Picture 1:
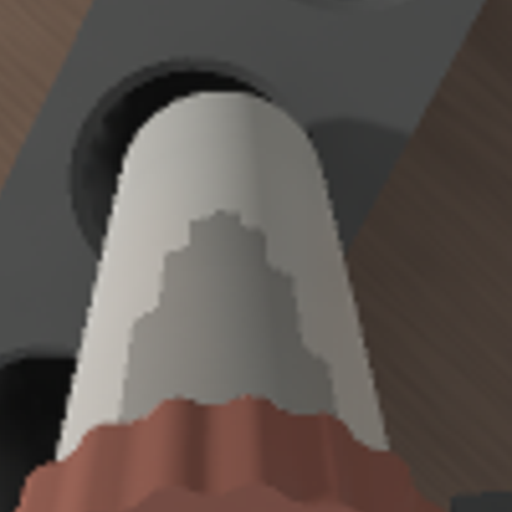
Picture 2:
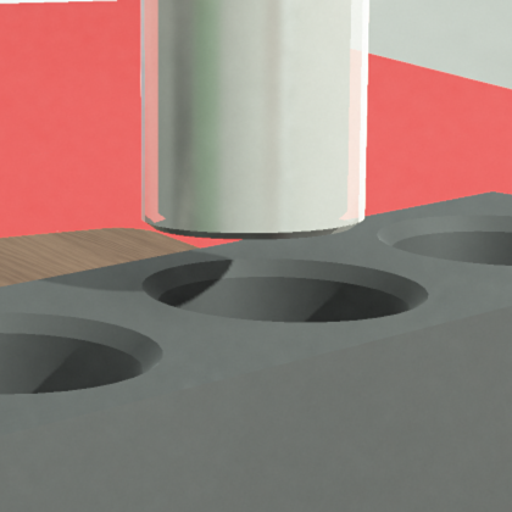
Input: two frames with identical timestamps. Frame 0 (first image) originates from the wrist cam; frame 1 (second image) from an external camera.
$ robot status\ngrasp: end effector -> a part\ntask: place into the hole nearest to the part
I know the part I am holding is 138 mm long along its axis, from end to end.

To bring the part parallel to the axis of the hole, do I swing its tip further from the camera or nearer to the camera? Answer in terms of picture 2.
Further
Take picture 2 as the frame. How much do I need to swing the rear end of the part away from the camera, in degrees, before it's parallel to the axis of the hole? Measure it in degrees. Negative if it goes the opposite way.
-3
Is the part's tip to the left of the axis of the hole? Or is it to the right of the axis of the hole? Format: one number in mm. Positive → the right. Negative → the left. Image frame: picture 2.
-4
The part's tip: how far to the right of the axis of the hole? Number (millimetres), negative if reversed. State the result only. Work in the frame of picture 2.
-4
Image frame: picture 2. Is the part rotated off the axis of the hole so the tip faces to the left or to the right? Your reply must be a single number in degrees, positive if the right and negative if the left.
2
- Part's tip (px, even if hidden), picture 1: (221, 188)
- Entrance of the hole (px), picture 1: (194, 182)
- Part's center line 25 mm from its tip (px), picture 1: (222, 238)
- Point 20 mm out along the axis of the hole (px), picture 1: (185, 212)
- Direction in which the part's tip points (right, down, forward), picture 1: [0.02, -0.39, 0.92]
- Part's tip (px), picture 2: (251, 225)
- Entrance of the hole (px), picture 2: (283, 288)
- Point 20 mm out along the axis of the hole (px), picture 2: (290, 127)
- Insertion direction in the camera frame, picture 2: [0.00, 0.96, 0.26]
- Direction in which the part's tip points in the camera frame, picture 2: [0.03, 0.98, 0.21]
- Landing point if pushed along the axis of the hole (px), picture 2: (249, 286)
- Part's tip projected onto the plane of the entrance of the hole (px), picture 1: (224, 178)
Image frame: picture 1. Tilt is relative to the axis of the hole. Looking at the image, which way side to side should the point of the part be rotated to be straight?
Right
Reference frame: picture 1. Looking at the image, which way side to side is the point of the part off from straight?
Left
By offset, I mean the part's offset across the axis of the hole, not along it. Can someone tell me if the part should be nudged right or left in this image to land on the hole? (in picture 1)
It should be nudged left.
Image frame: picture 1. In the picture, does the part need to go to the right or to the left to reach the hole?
It needs to go to the left.
